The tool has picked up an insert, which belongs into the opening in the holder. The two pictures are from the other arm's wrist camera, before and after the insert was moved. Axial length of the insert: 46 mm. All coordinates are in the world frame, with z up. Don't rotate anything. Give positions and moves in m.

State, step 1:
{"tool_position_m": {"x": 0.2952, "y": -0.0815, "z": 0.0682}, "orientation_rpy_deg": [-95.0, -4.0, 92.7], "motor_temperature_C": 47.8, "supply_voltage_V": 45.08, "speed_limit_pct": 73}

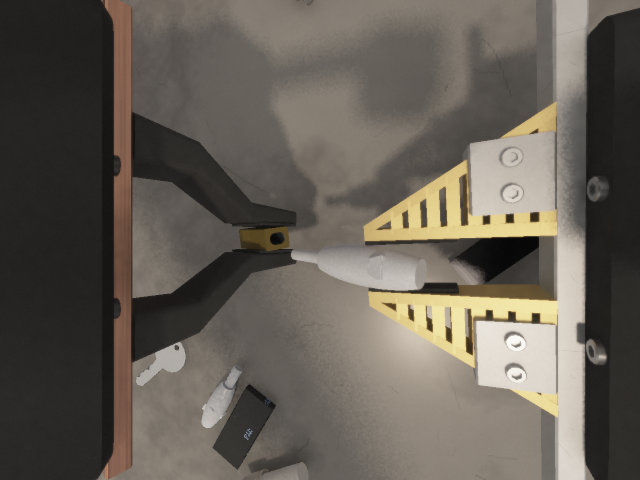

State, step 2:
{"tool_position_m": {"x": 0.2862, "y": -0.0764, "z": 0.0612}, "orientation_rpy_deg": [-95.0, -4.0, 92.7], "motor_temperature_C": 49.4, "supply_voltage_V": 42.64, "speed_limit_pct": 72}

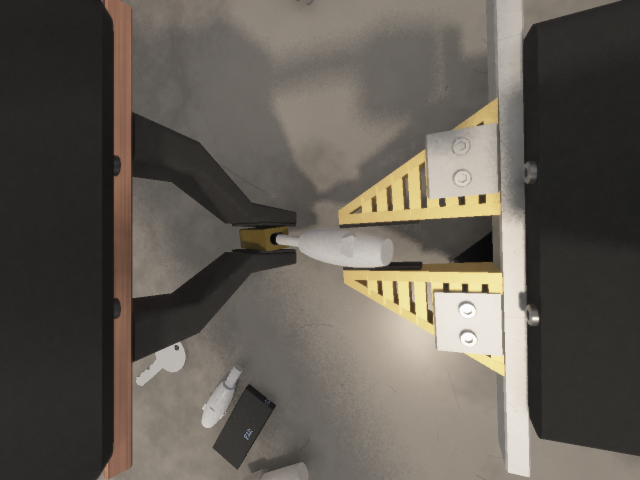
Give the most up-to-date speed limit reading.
72%
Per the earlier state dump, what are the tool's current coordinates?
{"x": 0.2862, "y": -0.0764, "z": 0.0612}
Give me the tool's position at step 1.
{"x": 0.2952, "y": -0.0815, "z": 0.0682}
